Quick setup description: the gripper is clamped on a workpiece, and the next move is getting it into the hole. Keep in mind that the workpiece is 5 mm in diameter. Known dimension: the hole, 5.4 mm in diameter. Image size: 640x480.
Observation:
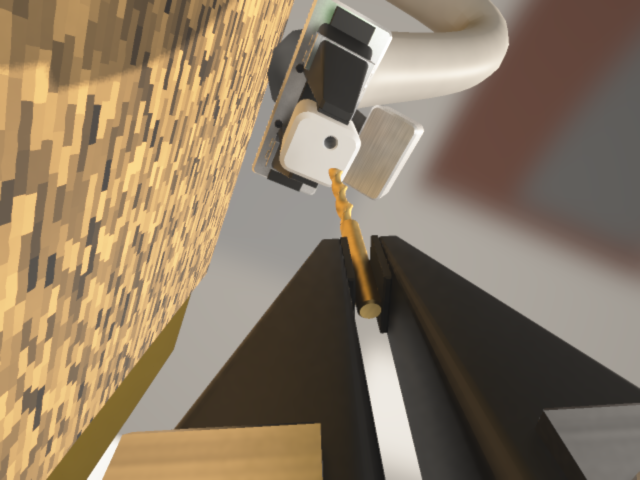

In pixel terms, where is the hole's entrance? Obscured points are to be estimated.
[330, 143]

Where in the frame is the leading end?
[335, 171]

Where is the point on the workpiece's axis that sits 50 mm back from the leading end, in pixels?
[356, 254]

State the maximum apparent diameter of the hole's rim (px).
13 px

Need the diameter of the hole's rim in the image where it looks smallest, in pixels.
13 px

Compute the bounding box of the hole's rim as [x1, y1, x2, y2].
[323, 136, 336, 149]

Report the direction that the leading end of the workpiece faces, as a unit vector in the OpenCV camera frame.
[-0.06, -0.55, 0.83]

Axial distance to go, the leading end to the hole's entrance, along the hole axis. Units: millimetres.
26.3 mm

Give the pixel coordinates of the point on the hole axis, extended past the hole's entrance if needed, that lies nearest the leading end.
[334, 167]

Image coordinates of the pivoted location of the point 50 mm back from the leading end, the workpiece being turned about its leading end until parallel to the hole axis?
[351, 254]

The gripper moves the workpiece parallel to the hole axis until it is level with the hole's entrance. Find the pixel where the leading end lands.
[330, 146]

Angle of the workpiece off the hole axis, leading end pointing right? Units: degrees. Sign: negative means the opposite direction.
-1

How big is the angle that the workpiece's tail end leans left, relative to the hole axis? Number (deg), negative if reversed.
-1

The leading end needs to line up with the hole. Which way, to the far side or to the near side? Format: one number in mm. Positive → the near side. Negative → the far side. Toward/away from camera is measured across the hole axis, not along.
1.5

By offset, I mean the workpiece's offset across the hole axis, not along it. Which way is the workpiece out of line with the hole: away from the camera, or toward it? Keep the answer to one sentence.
It is out of line away from the camera.
